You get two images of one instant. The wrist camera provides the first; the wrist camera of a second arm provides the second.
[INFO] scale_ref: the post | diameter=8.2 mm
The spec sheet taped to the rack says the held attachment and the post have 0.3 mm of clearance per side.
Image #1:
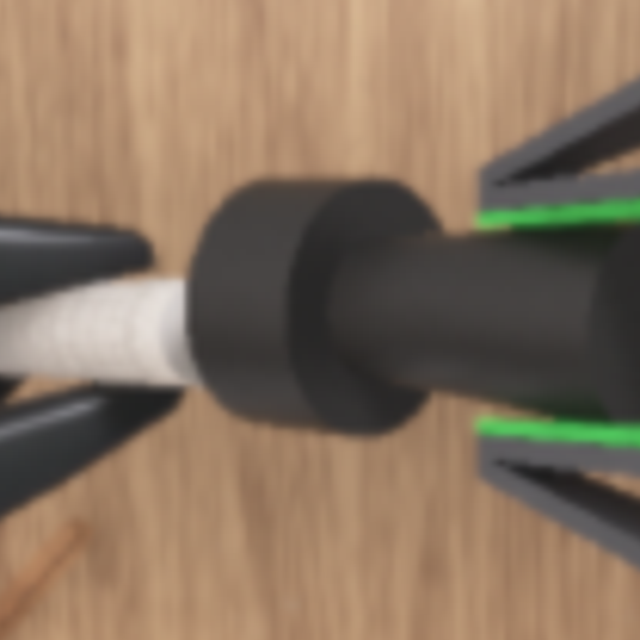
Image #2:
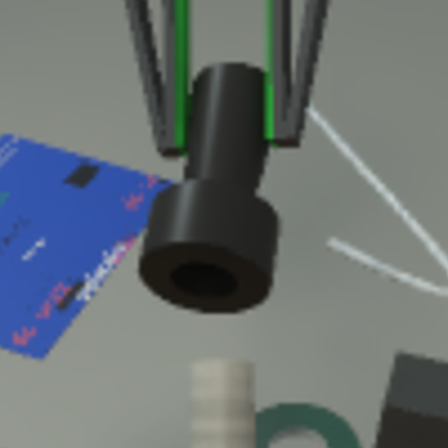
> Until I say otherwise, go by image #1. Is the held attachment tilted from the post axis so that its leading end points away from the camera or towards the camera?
Towards

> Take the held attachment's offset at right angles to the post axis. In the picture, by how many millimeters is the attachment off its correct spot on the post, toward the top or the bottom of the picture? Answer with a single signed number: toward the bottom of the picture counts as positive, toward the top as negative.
-2.3 mm

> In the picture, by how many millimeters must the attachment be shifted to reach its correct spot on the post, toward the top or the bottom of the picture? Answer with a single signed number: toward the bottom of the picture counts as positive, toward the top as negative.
+2.3 mm

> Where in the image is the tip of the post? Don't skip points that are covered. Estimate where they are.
(207, 332)

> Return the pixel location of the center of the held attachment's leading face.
(270, 300)

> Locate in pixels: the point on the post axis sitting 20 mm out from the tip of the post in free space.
(331, 334)

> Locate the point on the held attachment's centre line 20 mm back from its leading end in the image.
(496, 316)

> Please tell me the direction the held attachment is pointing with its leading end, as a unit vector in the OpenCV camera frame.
[-0.62, -0.06, 0.78]

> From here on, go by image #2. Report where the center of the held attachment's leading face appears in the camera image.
(204, 281)

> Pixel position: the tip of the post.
(222, 364)

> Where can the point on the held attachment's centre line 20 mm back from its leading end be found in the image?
(225, 159)

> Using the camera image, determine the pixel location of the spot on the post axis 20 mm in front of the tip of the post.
(221, 213)

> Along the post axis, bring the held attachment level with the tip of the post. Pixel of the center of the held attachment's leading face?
(204, 364)

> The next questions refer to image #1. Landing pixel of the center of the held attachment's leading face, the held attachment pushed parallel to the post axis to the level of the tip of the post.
(205, 302)

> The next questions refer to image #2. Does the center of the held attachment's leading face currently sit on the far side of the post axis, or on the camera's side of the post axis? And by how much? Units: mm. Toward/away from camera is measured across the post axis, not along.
0.4 mm to the far side
